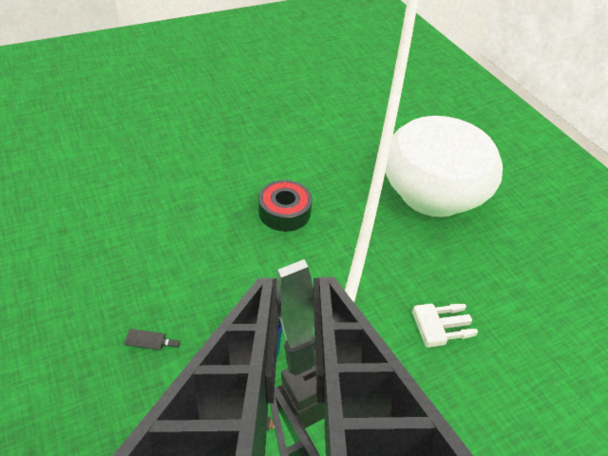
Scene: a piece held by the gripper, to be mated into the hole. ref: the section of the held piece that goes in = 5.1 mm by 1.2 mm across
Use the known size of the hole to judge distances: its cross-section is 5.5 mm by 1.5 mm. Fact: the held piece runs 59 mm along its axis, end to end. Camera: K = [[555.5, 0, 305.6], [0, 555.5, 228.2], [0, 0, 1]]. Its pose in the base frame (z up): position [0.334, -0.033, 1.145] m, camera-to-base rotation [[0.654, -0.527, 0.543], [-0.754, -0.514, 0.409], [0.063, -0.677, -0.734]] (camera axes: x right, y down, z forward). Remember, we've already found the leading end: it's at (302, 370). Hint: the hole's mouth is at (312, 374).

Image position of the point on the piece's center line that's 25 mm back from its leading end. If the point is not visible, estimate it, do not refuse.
(299, 337)

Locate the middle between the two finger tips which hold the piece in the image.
(296, 289)

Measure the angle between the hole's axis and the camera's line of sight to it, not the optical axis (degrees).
26 degrees

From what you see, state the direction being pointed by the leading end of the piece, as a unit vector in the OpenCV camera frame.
[0.02, 0.52, 0.85]

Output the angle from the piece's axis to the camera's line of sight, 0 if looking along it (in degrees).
17 degrees

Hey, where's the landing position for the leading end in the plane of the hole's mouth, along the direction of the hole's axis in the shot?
(302, 388)

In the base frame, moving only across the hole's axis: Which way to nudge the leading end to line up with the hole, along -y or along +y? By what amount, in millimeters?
+y, 0.5 mm

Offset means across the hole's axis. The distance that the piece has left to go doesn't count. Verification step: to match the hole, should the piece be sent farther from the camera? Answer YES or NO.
YES

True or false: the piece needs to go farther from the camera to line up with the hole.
True

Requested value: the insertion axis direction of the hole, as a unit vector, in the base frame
[0.06, -0.01, -1.00]

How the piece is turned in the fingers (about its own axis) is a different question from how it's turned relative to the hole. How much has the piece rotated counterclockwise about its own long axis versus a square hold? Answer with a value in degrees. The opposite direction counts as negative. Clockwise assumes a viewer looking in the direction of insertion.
23

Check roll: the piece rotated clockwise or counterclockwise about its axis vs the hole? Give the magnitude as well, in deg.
Clockwise, 5 degrees

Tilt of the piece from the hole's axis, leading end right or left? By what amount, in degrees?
Right, 2 degrees

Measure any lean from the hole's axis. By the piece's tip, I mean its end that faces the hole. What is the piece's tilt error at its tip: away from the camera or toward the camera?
The tip is off by 9° away from the camera.

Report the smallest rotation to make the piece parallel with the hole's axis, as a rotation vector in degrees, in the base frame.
[-4, 8, 0]
